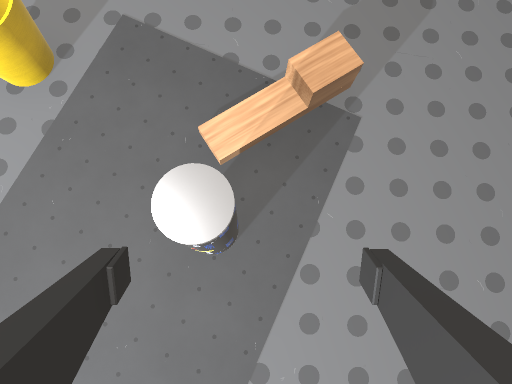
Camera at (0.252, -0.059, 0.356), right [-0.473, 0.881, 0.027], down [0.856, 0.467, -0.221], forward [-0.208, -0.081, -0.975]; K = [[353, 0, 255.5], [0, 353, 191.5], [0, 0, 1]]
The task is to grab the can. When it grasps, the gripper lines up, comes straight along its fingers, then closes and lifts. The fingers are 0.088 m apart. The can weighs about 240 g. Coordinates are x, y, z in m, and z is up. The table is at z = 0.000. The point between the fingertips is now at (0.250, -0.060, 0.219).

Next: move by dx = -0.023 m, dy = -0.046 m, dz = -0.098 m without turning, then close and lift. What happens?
It's held firmly, and lifts cleanly.

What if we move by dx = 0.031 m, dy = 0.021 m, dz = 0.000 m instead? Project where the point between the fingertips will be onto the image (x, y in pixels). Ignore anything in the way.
(256, 369)

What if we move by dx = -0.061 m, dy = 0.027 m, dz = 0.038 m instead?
(420, 125)
